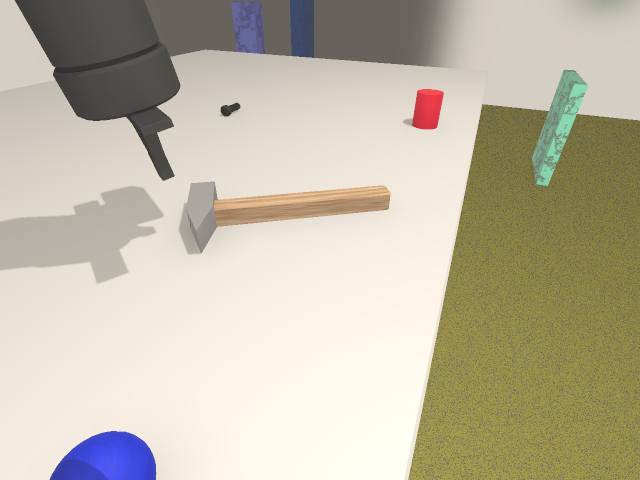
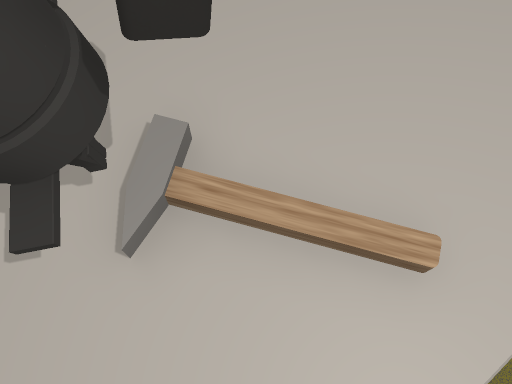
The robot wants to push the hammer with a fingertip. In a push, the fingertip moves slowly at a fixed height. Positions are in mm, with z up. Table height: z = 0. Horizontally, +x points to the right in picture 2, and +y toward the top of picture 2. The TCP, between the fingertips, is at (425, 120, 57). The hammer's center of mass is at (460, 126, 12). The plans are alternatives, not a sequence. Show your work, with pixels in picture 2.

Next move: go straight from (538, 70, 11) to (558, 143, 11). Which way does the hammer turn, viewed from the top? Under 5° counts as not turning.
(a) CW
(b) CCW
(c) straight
Center of mass: (171, 179)
Path: (291, 264) to (318, 157)
Looking along the push, its line passes 90 mm right of the center of mass.
Pushing on the right turns it counterclockwise.
Answer: b

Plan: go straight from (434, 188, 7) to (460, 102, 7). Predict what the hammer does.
Center of mass: (171, 179)
Path: (142, 100) to (171, 216)
Looking along the push, its line passes 6 mm right of the center of mass.
The fingertip meets that side 58° from head-on, so it slides along it, and the force ends up near the center of mass.
Answer: It slides along with almost no turn.

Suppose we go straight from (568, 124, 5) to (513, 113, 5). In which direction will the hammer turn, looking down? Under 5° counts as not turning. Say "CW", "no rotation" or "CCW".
Center of mass: (171, 179)
Path: (334, 186) to (251, 202)
Looking along the push, its line passes 23 mm left of the center of mass.
Pushing on the left turns it clockwise.
Answer: CW
